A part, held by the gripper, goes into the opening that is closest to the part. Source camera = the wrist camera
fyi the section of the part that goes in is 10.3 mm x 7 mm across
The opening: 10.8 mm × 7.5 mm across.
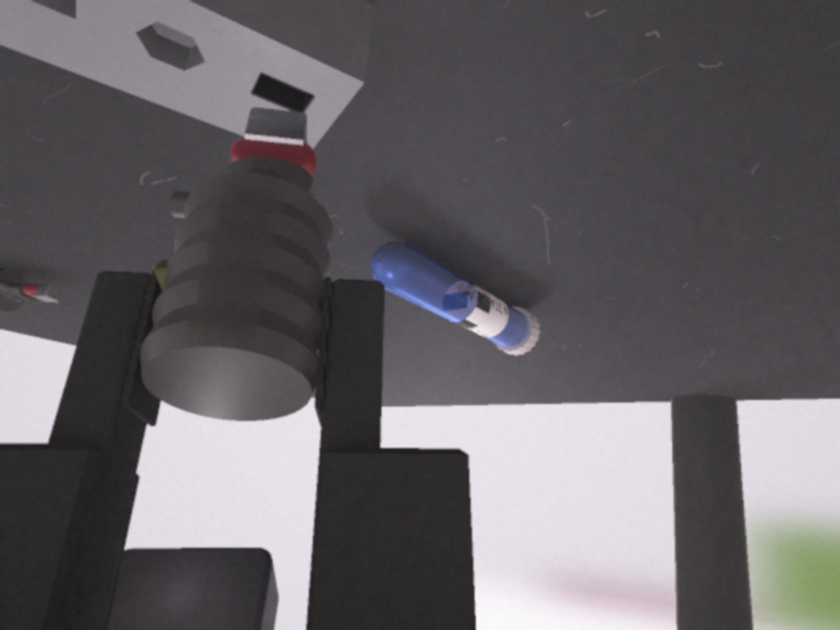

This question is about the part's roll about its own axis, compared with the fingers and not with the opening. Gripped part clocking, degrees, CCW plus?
-4°
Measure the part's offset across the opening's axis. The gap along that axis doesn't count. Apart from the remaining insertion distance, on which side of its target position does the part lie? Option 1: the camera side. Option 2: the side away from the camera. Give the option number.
1
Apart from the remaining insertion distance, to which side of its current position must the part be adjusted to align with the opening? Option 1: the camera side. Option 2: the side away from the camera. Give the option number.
2
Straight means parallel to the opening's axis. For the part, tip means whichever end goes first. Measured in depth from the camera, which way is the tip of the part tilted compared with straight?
Away from the camera
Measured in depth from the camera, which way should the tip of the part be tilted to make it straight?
Toward the camera
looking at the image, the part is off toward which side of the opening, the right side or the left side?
the right side
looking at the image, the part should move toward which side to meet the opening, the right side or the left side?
the left side
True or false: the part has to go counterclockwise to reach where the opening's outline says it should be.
False.
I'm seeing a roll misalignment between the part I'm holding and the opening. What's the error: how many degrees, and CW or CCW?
23° CCW
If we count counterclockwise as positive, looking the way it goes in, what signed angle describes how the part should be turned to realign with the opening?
-23°
